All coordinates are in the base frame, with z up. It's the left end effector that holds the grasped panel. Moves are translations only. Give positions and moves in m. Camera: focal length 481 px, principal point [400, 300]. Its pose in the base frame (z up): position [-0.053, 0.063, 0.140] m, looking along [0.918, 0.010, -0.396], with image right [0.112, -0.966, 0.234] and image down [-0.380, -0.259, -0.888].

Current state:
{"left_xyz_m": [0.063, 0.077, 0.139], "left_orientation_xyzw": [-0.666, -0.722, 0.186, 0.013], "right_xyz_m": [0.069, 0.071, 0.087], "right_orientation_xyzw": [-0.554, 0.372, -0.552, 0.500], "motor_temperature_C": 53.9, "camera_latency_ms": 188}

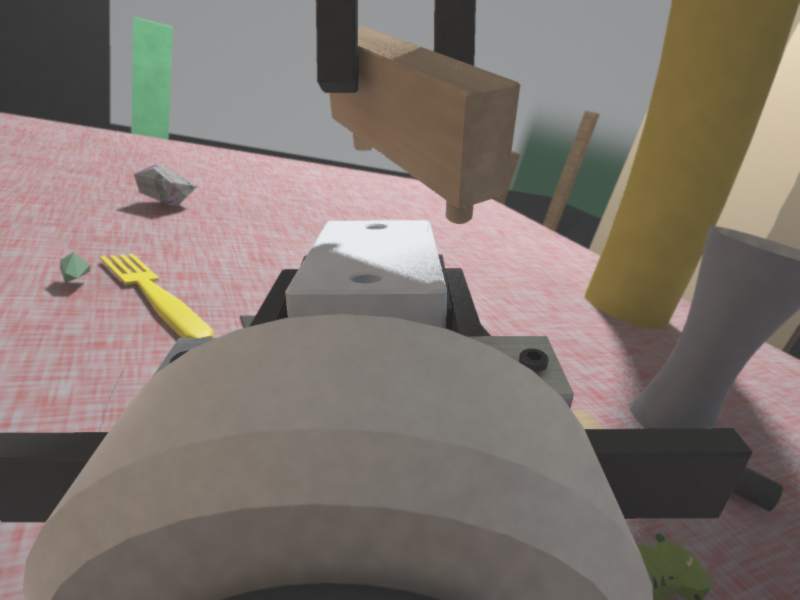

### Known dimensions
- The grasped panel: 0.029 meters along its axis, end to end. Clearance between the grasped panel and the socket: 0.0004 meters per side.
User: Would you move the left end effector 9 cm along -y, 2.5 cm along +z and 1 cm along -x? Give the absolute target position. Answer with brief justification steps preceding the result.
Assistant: Now at [0.063, 0.077, 0.139]
Move by [-0.010, -0.090, 0.025]
x: 0.063 - 0.010 = 0.053
y: 0.077 - 0.090 = -0.013
z: 0.139 + 0.025 = 0.164
=> [0.053, -0.013, 0.164]
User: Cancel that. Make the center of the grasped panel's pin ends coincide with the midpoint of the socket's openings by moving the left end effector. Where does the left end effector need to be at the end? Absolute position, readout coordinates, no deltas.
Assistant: [0.061, 0.081, 0.120]
